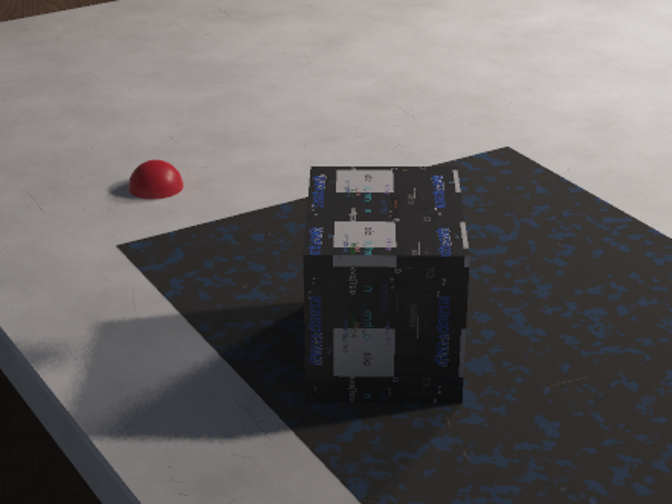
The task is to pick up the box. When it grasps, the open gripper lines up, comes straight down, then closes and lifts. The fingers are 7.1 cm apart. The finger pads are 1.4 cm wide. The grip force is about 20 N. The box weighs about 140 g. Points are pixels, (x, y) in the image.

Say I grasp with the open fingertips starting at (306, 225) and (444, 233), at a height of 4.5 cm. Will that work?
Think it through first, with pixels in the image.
Way in: a finger hits the box at (449, 169).
Answer: No
